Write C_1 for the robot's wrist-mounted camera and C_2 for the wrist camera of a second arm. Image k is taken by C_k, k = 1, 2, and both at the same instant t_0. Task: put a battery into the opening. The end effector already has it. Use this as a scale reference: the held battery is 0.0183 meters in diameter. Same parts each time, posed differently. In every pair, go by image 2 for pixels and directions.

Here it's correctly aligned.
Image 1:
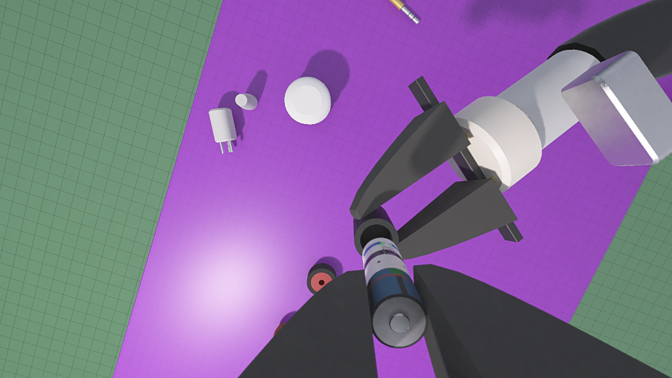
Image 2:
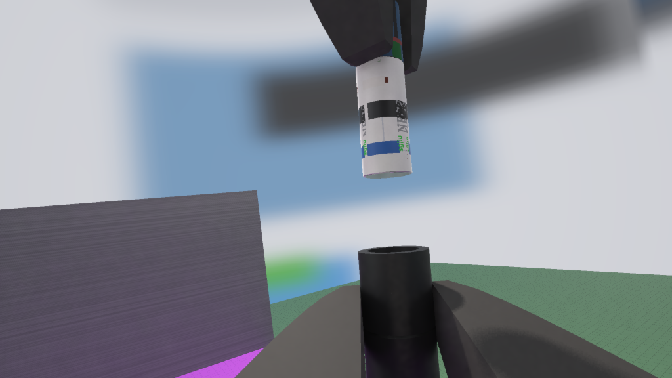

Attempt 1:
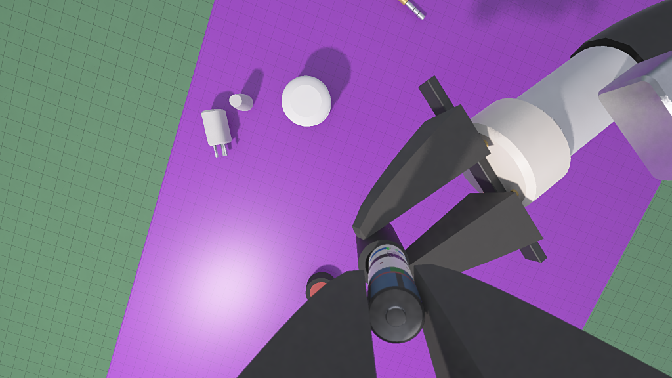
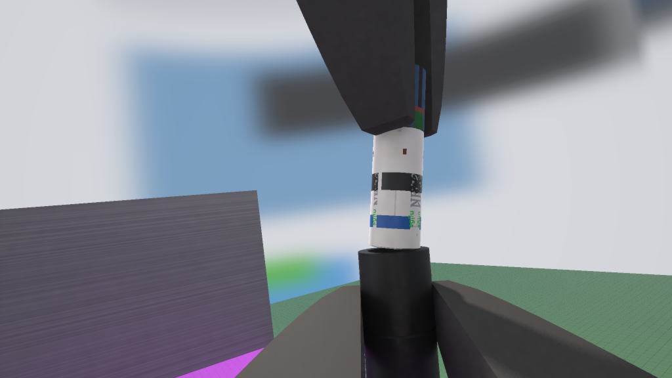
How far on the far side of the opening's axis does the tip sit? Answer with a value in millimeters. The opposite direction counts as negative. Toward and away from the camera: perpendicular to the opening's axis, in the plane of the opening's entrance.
-2.3
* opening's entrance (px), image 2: (393, 249)
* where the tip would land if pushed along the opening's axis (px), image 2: (394, 250)

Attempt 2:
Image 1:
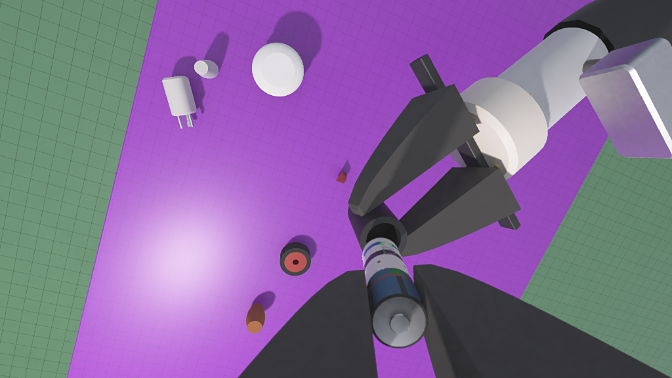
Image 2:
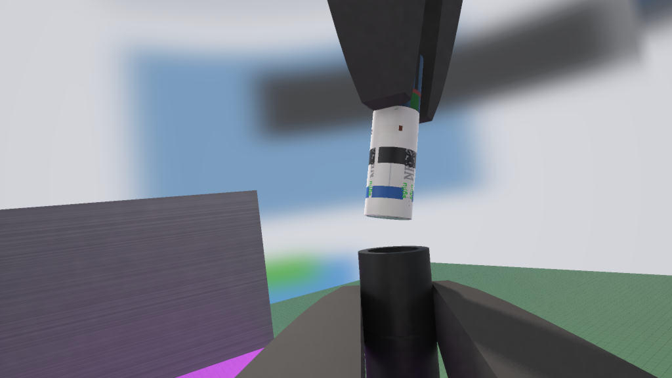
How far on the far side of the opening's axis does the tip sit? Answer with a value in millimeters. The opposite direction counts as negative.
5.3
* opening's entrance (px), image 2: (393, 249)
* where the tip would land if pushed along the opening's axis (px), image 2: (389, 248)

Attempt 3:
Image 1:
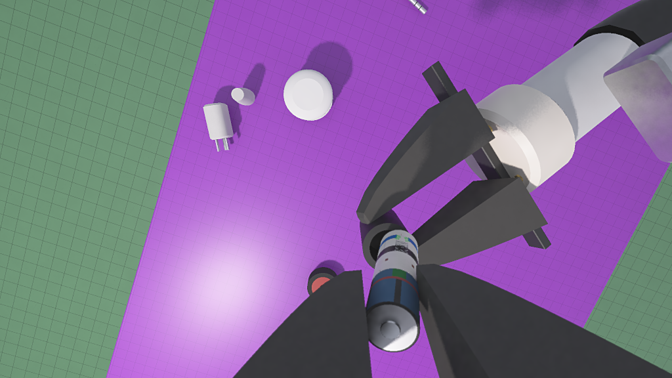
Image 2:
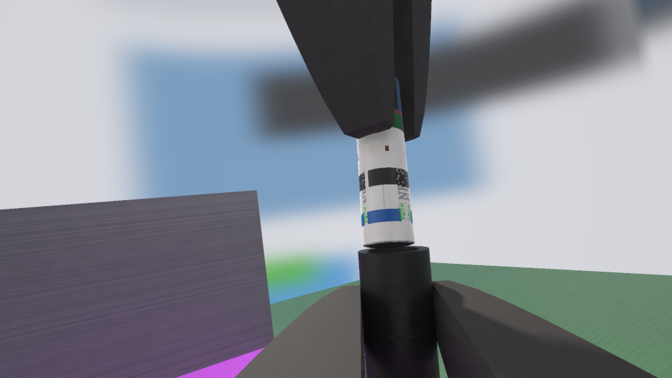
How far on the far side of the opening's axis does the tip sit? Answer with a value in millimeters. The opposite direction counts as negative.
-5.0
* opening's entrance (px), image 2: (393, 249)
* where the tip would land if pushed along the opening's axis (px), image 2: (389, 251)
